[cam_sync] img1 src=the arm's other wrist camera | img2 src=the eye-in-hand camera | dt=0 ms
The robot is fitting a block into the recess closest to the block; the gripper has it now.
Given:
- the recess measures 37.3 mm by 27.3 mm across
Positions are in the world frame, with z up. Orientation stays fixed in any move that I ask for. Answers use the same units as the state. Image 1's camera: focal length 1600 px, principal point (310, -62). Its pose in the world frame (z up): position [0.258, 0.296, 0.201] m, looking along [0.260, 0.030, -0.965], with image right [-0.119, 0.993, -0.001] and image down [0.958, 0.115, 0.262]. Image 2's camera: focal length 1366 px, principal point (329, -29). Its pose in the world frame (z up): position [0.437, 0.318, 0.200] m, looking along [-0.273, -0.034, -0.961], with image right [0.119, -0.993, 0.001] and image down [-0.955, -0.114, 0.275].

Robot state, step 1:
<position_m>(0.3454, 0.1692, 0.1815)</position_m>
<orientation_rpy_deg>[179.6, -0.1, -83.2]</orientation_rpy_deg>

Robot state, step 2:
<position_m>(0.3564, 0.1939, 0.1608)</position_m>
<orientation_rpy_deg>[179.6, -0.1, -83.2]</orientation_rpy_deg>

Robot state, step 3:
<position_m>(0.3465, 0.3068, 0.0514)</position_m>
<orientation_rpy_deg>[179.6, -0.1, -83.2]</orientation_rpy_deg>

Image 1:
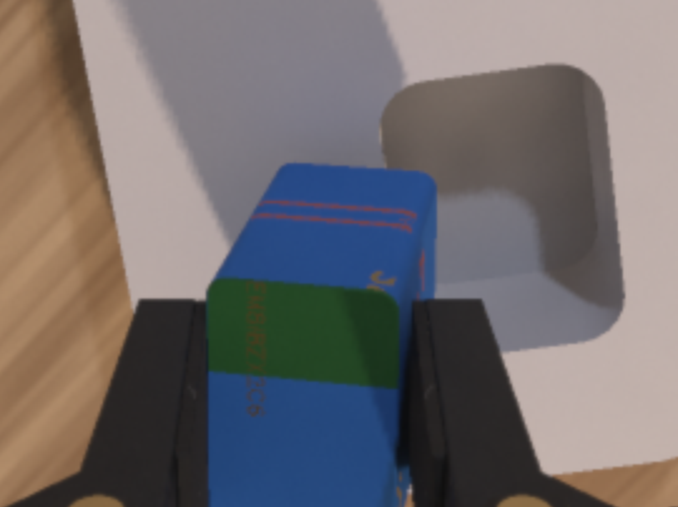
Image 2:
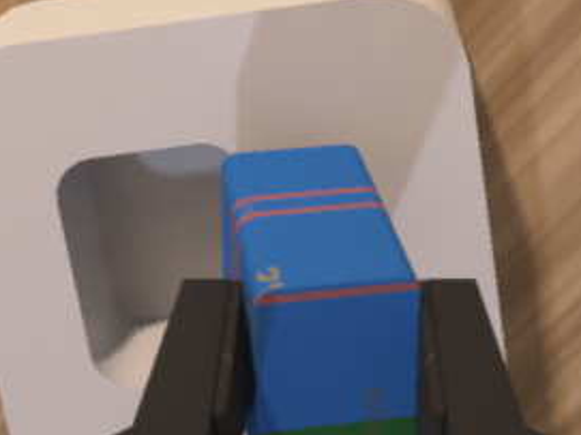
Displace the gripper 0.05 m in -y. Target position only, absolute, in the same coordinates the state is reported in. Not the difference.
(0.3465, 0.2568, 0.0514)
